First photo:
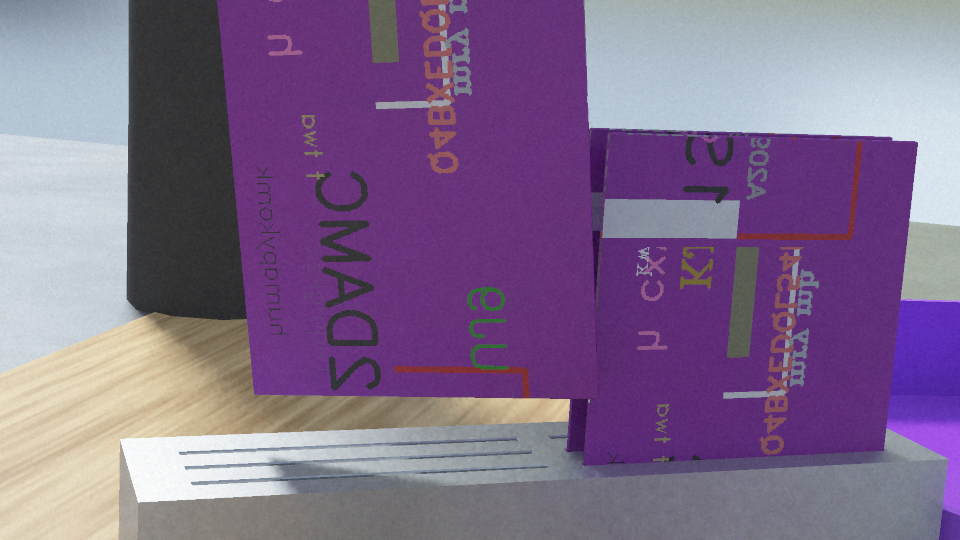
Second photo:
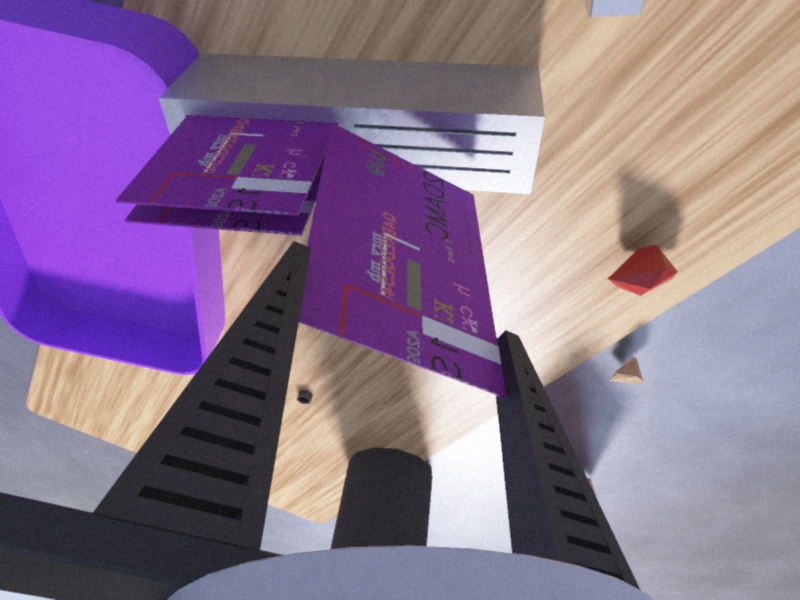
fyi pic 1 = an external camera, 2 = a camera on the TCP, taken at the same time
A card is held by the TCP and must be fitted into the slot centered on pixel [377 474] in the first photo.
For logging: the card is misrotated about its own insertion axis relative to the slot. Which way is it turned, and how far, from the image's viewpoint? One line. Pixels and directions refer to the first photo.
clockwise 30 degrees

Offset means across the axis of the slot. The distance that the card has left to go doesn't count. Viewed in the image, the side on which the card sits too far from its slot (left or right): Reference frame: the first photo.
Right

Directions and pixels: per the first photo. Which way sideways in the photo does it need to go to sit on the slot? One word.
left

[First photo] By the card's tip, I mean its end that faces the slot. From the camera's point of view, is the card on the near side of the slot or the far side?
The far side.

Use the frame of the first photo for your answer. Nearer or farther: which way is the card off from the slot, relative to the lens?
Farther

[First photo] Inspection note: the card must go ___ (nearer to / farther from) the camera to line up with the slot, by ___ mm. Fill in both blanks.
Nearer to, 8.3 mm

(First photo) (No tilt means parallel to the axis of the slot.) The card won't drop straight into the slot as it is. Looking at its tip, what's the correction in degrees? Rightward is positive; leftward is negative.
-6°

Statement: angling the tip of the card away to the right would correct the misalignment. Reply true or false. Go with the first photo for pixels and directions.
false

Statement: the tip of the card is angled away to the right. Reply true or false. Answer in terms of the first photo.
true

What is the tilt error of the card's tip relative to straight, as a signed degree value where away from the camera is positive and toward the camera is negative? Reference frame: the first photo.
+3°

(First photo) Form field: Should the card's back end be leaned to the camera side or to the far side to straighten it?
The back end should be leaned 3° to the far side.

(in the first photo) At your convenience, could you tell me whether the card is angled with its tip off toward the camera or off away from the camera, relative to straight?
Away
